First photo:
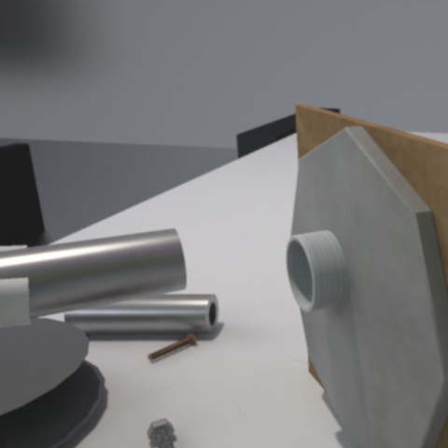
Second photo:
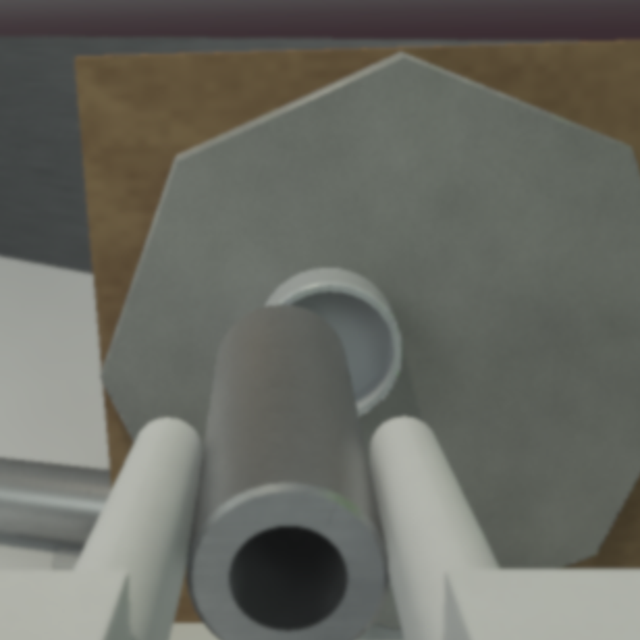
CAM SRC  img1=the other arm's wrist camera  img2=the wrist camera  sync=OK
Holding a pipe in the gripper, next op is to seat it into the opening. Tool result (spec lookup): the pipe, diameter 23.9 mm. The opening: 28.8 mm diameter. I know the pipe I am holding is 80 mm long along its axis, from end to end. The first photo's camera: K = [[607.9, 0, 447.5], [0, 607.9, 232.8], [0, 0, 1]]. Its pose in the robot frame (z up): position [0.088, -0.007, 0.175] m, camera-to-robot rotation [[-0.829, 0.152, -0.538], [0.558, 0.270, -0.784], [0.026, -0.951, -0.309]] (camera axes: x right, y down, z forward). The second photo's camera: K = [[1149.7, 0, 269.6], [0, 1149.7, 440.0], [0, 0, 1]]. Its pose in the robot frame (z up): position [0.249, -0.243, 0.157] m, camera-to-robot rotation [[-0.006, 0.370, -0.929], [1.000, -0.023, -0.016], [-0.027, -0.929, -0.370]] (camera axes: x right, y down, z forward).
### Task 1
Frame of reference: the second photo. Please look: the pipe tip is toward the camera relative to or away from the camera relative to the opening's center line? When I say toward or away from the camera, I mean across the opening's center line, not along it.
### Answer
Toward
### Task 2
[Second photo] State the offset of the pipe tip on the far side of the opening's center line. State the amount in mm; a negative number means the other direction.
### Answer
-12.0
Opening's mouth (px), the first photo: (299, 274)
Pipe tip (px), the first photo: (178, 259)
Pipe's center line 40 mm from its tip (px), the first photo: (55, 278)
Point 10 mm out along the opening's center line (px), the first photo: (275, 278)
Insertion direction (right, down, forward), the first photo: [0.83, -0.15, 0.54]
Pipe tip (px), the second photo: (281, 368)
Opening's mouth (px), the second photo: (329, 354)
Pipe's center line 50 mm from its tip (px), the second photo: (285, 476)
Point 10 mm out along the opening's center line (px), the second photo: (331, 369)
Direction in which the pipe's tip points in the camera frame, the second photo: [0.00, -0.36, 0.93]
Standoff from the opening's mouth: 43.4 mm
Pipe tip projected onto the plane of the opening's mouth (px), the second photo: (281, 306)
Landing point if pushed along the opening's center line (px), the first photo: (289, 241)
